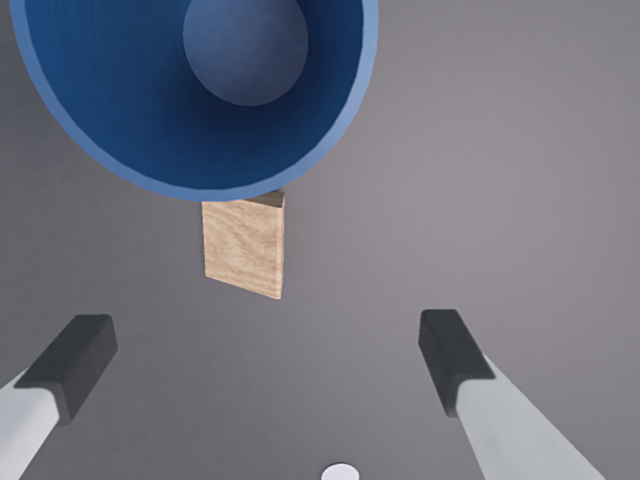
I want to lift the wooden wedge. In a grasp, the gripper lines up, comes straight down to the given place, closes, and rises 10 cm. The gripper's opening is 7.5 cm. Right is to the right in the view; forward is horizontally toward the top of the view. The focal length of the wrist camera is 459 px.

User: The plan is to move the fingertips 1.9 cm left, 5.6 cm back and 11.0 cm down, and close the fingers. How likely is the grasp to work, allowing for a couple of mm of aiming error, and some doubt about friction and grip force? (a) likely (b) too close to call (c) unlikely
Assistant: c
